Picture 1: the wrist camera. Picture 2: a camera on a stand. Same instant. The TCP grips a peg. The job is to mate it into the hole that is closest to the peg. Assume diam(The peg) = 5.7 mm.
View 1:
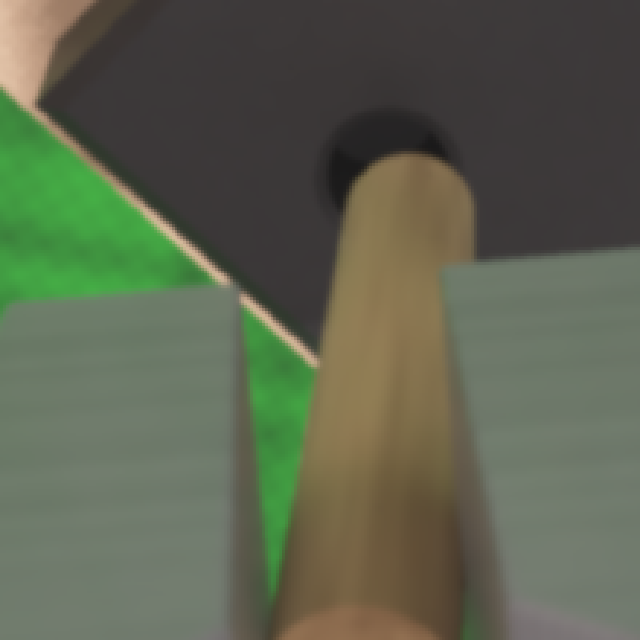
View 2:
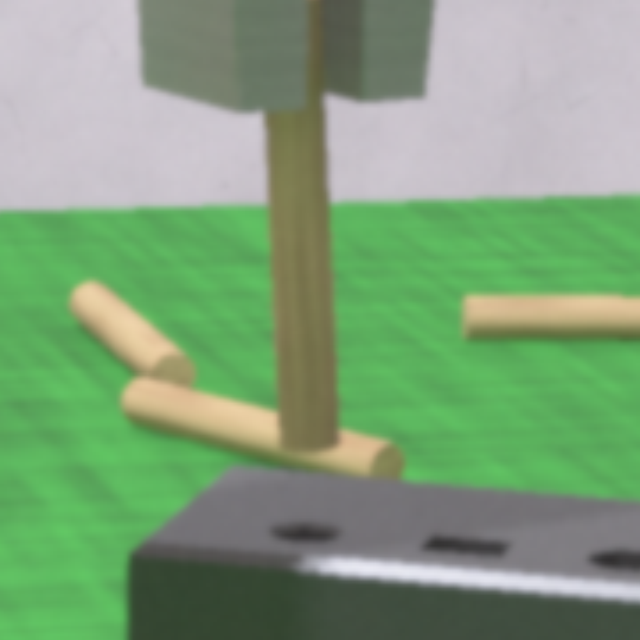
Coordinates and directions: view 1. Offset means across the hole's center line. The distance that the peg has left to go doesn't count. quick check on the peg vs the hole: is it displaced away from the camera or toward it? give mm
toward the camera, 0.7 mm

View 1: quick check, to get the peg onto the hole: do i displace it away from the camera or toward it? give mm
away from the camera, 0.7 mm

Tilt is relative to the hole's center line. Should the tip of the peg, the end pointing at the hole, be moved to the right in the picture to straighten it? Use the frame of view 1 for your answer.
No

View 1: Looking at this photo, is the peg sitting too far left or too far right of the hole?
It's sitting too far right.

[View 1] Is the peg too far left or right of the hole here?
right
